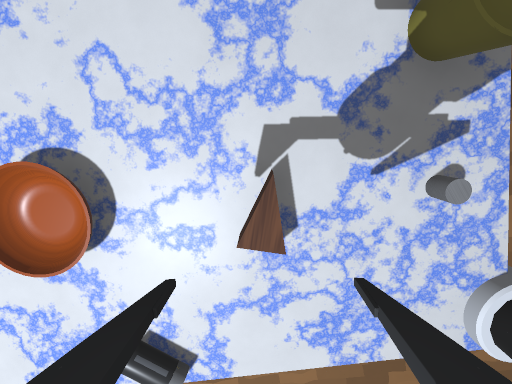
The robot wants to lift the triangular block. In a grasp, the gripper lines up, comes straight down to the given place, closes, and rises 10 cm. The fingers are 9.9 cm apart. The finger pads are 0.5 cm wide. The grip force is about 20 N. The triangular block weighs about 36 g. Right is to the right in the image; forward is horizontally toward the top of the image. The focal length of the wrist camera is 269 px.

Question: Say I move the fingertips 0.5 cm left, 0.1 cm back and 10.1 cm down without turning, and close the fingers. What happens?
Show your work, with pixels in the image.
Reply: Open fingertips: (204, 228) and (311, 226)
Their height above the table: 2.3 cm
Way in: clear.
The fingers overlap it by 1.7 cm from their tips.
Width at the pads: 3.5 cm
Once gripped, the pads press on it about 20° from head-on.
Weight: about 36 g
Center of mass: (264, 219), 0.7 cm horizontally from the middle of where it's gripped
The pads can hold that.
Answer: It's held firmly, and lifts cleanly.

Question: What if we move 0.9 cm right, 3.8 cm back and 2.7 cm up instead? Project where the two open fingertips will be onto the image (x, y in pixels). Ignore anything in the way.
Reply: (181, 381) and (386, 382)

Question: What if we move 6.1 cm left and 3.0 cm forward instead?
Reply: (63, 231) and (243, 229)

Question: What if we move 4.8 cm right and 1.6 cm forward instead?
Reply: (261, 256) and (445, 255)

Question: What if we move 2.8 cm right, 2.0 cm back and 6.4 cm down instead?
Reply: (236, 264) and (360, 263)

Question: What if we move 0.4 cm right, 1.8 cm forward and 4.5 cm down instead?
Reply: (200, 226) and (339, 224)

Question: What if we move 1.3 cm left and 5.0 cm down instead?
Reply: (180, 247) and (313, 246)

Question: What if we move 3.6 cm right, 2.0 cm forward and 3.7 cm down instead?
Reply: (244, 227) and (391, 225)

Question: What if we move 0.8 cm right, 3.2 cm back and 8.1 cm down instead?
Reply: (216, 268) and (329, 267)
